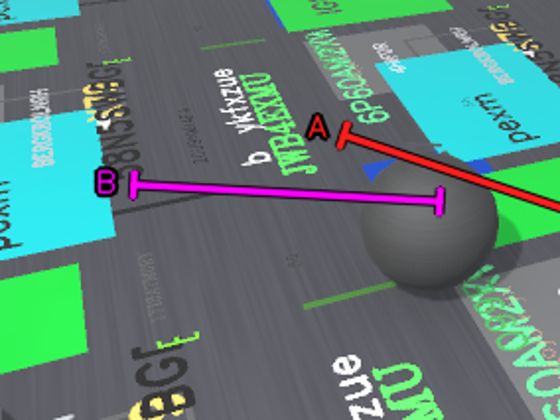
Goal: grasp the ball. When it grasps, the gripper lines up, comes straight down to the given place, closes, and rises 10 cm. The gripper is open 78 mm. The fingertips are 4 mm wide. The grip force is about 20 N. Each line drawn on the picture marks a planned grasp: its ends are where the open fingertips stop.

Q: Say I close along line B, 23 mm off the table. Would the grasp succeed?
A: No
